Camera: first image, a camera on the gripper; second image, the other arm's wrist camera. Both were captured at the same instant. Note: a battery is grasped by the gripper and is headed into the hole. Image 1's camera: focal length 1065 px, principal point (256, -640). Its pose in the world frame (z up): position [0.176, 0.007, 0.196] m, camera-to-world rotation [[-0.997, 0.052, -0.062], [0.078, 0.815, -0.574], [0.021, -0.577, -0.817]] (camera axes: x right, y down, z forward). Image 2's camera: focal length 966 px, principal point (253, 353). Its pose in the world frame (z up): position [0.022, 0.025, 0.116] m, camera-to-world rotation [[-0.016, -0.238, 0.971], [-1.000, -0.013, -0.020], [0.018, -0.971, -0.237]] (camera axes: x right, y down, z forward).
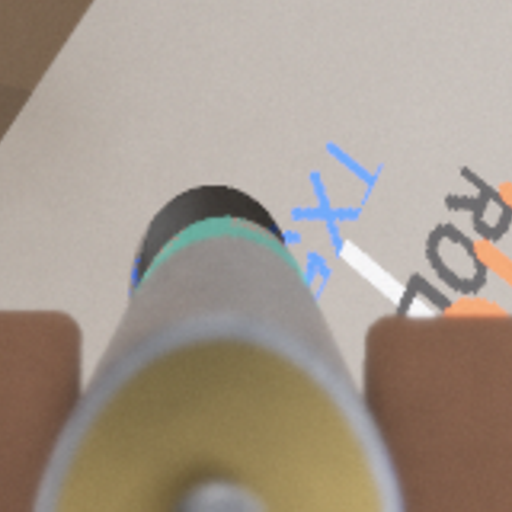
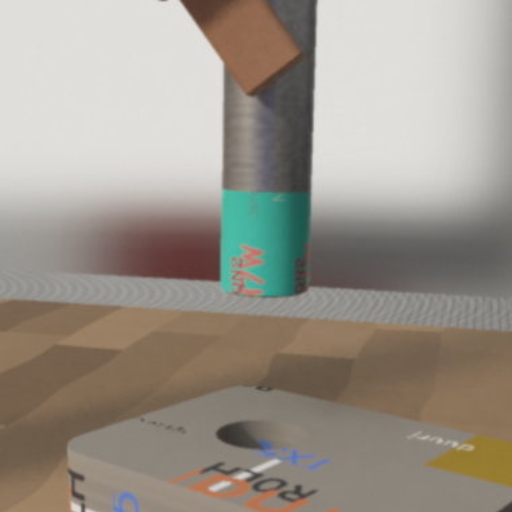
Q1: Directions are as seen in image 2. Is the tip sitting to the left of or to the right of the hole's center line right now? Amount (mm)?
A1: left, 0.1 mm
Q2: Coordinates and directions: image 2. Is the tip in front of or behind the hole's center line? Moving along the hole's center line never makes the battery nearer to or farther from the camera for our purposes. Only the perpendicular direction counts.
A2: in front
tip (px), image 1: (223, 338)
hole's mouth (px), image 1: (211, 291)
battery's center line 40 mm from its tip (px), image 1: (220, 494)
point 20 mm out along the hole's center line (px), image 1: (208, 325)
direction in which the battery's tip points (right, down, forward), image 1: [-0.02, 0.58, 0.82]
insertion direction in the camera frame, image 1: [-0.02, 0.58, 0.82]
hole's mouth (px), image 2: (262, 434)
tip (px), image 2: (264, 290)
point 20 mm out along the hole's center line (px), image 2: (264, 319)
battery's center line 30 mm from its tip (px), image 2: (268, 100)
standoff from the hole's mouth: 25.0 mm
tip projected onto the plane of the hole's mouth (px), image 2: (261, 436)
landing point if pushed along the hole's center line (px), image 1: (224, 292)
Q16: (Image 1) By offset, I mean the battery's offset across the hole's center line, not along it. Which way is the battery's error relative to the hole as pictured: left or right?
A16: Right
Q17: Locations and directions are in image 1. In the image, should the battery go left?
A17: Yes
